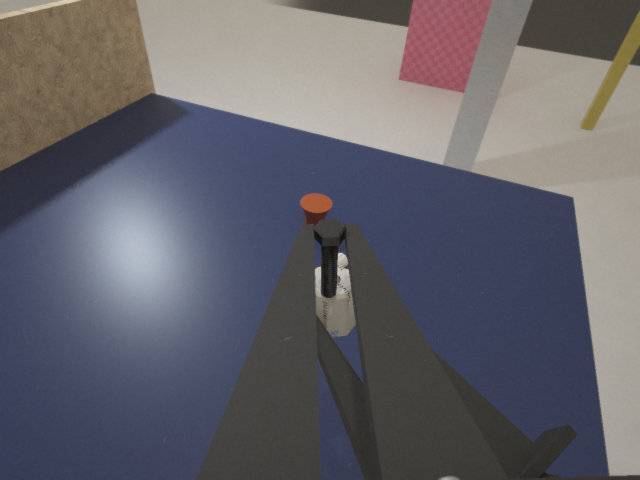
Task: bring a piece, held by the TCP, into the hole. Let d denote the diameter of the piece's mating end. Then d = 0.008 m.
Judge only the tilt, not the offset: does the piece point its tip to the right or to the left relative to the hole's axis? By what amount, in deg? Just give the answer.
0°

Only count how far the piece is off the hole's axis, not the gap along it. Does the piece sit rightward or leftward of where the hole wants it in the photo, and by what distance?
Leftward, 1.7 mm

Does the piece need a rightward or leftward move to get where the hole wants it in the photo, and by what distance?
Rightward, 1.7 mm

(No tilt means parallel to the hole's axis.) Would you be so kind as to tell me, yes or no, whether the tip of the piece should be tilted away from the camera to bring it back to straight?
No

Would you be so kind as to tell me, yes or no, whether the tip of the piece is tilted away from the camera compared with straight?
Yes

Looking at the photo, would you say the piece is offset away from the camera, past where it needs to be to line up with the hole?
No

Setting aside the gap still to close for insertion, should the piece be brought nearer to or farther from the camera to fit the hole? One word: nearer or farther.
farther
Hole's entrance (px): (332, 279)
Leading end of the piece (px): (328, 292)
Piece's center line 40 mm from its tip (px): (329, 227)
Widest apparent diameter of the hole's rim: 17 px
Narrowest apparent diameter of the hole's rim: 11 px
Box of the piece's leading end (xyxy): [320, 287, 336, 298]
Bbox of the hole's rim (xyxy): [323, 273, 340, 284]
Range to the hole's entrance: 21.1 cm
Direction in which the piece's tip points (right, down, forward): [0.00, 0.78, 0.63]
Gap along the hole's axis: 2.0 mm
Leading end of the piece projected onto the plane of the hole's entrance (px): (328, 295)
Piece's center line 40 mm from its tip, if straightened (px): (329, 223)
